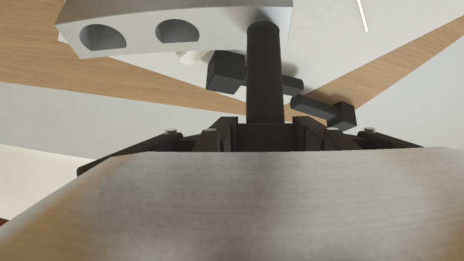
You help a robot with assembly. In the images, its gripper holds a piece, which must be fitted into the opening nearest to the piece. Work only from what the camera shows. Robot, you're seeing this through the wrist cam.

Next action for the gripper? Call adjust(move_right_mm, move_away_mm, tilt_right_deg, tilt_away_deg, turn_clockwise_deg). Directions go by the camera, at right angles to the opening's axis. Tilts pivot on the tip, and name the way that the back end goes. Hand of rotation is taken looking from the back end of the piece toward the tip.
adjust(0.0, 0.0, 0, 0, 0)
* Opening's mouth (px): (263, 32)
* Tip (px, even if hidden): (263, 34)
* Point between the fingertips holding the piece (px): (265, 133)
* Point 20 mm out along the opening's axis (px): (263, 55)
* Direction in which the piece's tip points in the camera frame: [-0.02, -0.92, 0.39]
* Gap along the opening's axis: 0.24 cm
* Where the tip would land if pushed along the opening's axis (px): (263, 32)
